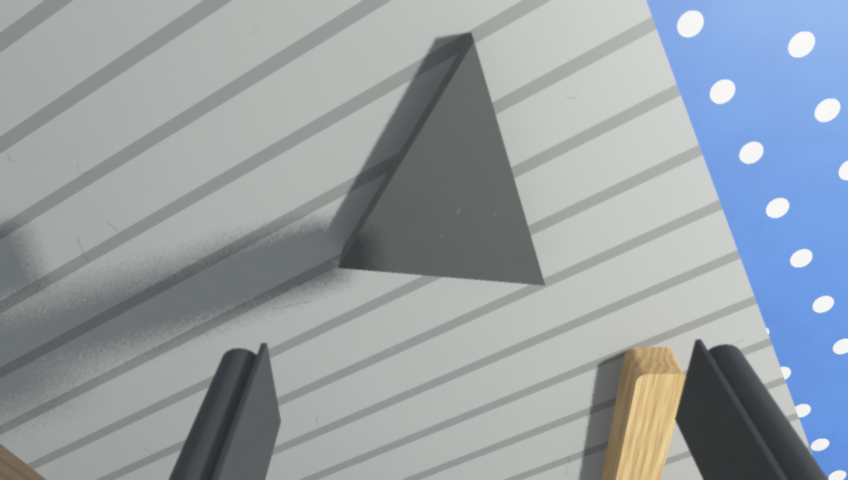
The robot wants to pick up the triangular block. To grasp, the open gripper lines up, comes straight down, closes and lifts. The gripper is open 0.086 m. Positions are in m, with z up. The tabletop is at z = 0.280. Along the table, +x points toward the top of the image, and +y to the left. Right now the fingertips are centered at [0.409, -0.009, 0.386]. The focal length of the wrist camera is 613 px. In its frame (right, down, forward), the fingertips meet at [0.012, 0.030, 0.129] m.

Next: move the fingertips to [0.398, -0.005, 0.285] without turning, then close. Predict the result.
It's held firmly, and lifts cleanly.

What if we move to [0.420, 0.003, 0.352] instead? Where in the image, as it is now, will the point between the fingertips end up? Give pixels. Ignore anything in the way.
[421, 251]

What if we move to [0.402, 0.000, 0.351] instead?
[435, 310]

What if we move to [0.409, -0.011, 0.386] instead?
[490, 381]
